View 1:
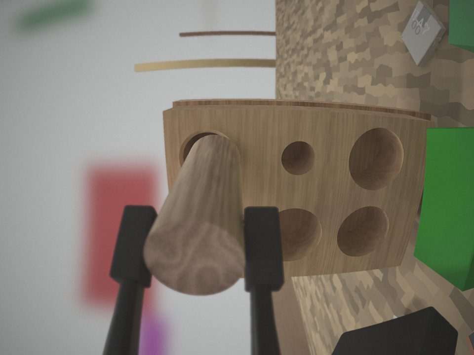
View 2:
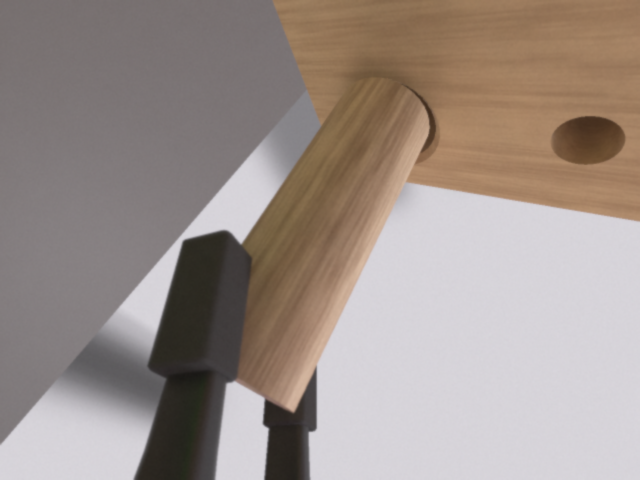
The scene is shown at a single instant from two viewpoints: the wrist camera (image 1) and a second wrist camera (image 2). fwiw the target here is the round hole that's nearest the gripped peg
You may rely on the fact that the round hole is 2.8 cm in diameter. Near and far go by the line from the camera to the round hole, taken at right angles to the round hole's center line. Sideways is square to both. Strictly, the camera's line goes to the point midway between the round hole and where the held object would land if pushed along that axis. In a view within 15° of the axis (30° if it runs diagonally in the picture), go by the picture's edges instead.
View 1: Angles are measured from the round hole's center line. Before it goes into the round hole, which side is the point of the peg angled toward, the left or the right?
It's angled toward the left.
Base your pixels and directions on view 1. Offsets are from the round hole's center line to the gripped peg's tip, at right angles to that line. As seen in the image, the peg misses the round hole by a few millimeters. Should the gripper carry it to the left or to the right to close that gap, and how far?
To the left, 3.8 mm
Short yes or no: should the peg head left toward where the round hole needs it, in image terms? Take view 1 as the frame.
Yes
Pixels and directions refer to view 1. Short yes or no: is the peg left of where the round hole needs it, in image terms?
No
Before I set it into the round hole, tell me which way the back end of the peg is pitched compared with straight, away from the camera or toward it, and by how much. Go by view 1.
Away from the camera by 4°
